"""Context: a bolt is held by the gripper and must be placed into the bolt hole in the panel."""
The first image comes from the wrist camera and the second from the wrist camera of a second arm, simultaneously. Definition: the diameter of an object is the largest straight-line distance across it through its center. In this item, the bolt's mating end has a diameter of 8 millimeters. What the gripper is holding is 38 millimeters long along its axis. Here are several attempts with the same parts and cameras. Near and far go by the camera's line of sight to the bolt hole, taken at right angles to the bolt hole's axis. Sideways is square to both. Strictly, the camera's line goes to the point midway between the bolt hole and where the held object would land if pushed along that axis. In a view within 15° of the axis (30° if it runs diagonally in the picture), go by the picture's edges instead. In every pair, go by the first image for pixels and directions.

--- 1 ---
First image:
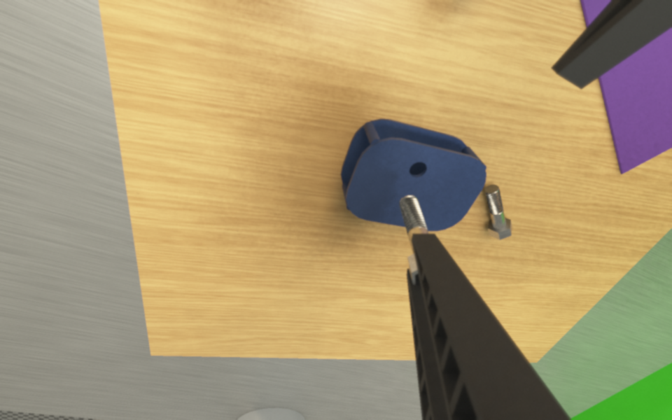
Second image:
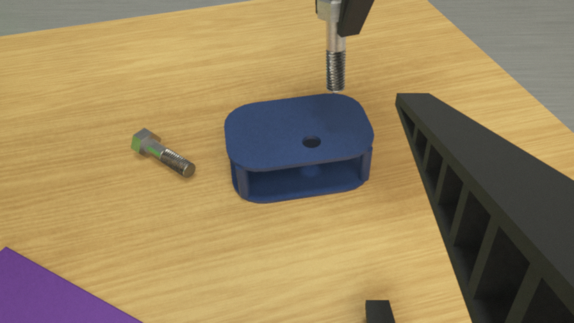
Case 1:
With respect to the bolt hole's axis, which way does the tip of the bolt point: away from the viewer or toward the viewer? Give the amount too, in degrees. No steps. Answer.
5 degrees toward

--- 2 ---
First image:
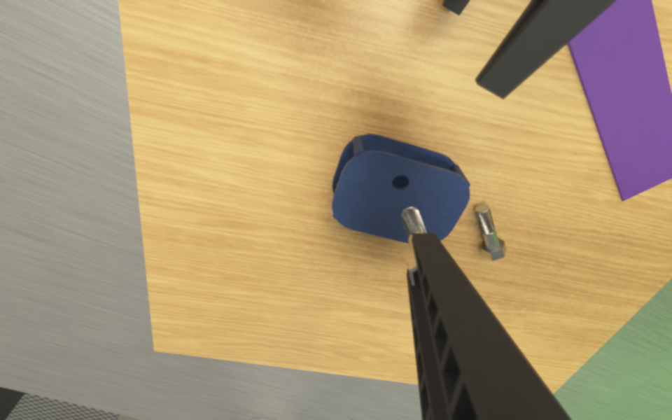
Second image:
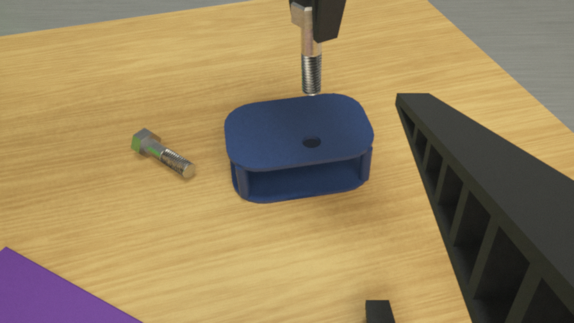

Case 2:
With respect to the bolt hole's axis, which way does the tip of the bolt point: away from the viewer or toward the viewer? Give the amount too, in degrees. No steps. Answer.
0 degrees

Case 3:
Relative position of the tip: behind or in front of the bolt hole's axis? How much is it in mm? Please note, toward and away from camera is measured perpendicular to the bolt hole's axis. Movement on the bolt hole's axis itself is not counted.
0.0 mm

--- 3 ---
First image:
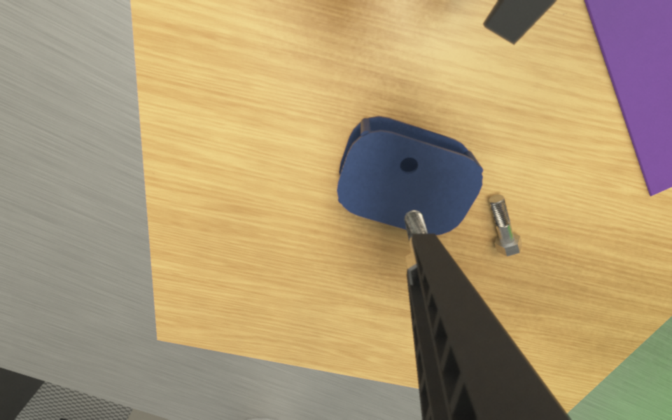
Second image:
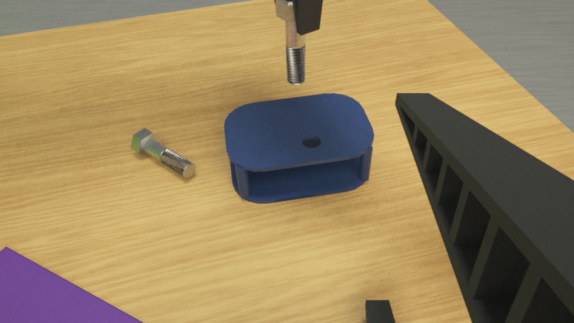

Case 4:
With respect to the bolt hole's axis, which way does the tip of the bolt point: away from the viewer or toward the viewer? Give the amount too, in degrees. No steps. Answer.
1 degree away

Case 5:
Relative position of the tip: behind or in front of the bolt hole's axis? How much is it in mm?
12.5 mm behind

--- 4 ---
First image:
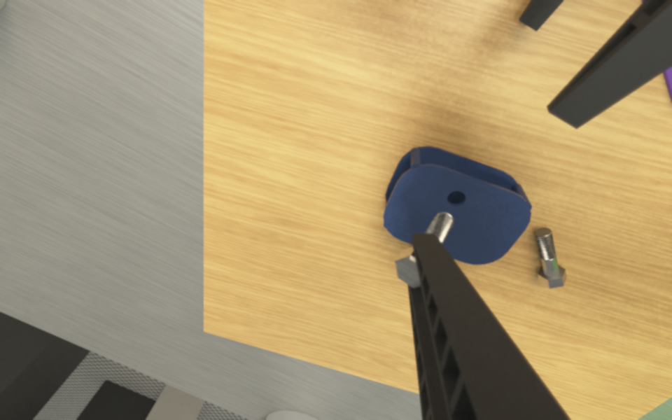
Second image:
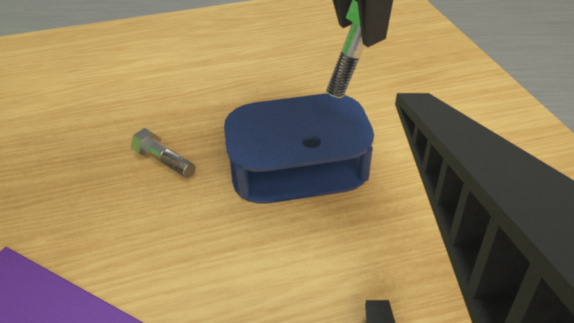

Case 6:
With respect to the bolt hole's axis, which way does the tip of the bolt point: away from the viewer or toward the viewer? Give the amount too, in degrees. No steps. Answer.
7 degrees away

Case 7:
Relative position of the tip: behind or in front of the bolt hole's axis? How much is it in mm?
6.7 mm in front

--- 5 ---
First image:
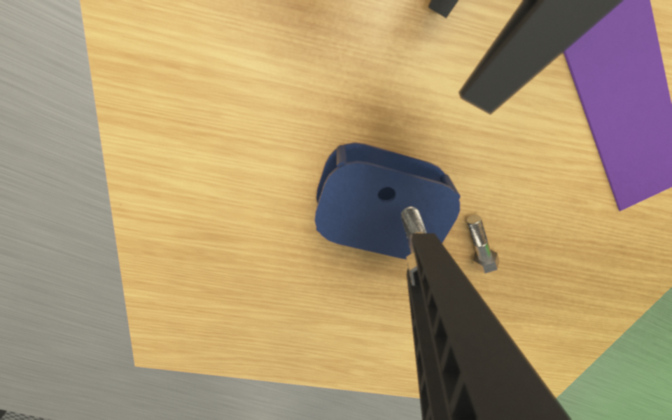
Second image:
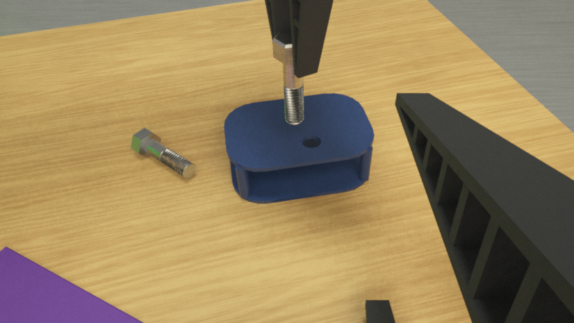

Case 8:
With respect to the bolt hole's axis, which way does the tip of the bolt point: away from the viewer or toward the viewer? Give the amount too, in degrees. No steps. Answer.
0 degrees

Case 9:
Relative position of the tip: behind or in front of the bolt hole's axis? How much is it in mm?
2.7 mm behind

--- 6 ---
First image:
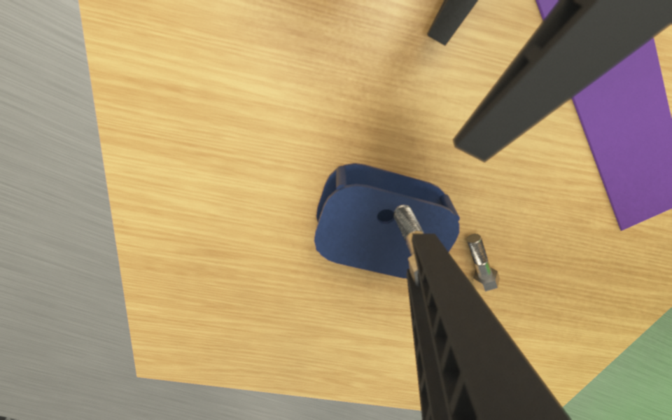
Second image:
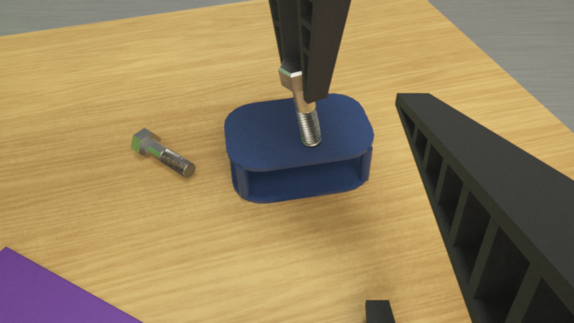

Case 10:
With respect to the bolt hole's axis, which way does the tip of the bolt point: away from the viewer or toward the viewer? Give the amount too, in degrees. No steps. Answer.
4 degrees toward

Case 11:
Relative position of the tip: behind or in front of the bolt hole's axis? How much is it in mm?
7.8 mm in front
